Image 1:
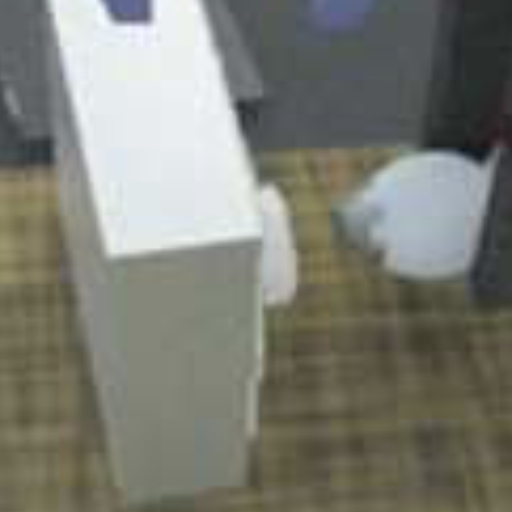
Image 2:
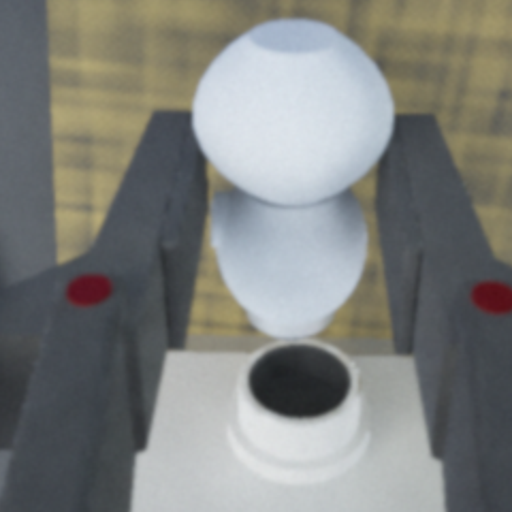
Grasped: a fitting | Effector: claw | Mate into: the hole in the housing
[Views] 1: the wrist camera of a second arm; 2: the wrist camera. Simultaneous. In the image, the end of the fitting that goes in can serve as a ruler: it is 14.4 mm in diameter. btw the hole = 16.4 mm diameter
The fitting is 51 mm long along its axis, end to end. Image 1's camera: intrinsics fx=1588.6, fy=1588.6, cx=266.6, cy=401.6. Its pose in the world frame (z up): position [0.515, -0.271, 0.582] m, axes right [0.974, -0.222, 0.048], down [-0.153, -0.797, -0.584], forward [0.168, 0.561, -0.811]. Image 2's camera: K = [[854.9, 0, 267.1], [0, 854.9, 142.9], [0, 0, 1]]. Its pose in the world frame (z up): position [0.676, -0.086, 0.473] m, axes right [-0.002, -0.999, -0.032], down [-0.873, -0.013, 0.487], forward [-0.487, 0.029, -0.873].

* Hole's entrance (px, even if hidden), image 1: [281, 244]
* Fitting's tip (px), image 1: [341, 228]
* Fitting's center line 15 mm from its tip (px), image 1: [420, 217]
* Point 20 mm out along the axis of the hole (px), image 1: [387, 229]
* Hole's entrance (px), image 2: [299, 379]
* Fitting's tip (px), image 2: [290, 326]
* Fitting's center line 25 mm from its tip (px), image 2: [291, 196]
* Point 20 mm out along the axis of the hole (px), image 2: [301, 286]
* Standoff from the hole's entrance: 11.7 mm
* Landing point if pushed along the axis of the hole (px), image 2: [289, 379]
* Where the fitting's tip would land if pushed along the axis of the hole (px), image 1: [278, 237]
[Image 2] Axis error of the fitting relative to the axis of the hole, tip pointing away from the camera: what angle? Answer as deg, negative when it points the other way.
0
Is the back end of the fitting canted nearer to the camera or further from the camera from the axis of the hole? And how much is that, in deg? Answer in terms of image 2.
0 deg
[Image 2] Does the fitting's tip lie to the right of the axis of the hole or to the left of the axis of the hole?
Left
